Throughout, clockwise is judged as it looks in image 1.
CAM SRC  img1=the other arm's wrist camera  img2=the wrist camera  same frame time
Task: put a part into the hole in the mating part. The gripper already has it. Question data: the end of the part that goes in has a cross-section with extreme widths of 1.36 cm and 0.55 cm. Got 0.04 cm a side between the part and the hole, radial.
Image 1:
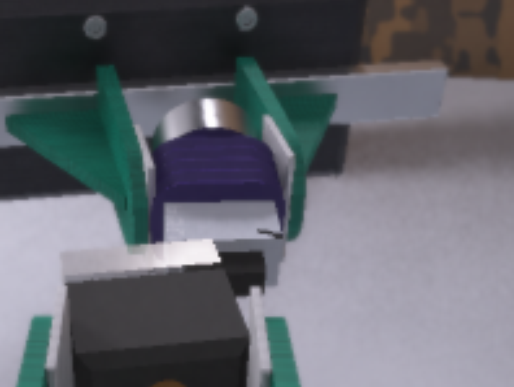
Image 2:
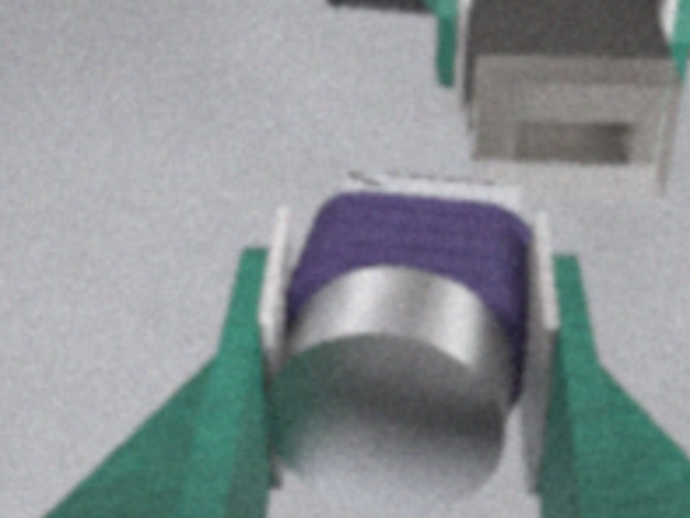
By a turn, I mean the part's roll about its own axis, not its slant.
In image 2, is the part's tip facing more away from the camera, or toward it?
Away
